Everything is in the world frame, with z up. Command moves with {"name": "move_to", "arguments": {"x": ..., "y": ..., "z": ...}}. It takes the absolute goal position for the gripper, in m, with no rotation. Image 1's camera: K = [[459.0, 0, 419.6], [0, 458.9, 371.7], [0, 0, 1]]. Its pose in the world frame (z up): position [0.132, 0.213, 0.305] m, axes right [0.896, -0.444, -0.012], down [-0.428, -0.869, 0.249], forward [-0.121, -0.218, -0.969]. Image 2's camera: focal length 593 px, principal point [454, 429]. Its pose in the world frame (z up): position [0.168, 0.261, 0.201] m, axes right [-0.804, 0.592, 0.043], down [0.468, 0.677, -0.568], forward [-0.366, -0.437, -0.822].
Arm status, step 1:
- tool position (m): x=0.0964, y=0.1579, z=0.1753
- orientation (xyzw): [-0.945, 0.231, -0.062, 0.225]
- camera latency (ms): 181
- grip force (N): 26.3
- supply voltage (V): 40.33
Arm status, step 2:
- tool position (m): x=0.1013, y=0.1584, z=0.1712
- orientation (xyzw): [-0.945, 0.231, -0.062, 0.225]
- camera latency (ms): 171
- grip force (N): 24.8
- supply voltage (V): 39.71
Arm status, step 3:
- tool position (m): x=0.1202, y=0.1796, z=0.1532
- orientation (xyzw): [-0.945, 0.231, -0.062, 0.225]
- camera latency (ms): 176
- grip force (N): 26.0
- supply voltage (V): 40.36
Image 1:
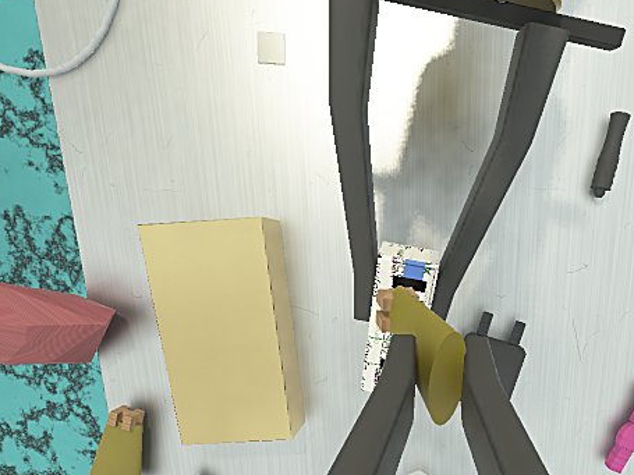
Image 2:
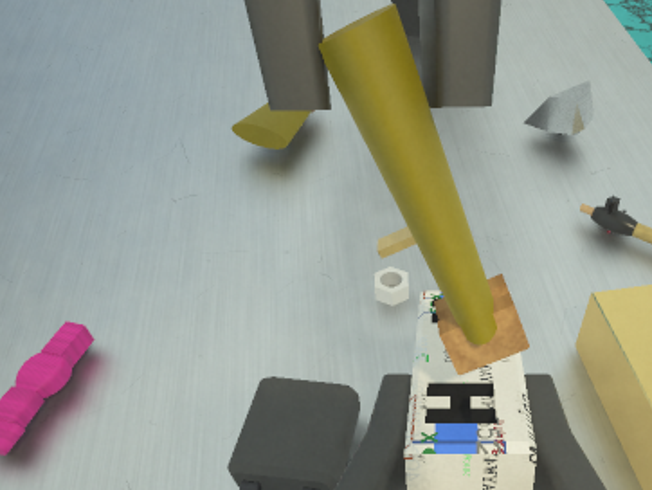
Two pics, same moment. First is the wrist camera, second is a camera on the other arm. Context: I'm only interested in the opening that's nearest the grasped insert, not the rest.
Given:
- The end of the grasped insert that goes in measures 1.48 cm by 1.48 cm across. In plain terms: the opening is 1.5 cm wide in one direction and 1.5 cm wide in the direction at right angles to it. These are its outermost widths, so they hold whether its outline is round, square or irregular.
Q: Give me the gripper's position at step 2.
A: x=0.1013, y=0.1584, z=0.1712

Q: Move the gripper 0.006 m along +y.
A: {"name": "move_to", "arguments": {"x": 0.1202, "y": 0.1856, "z": 0.1532}}

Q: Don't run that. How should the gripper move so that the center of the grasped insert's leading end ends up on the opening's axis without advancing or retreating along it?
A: {"name": "move_to", "arguments": {"x": 0.1246, "y": 0.1760, "z": 0.1529}}
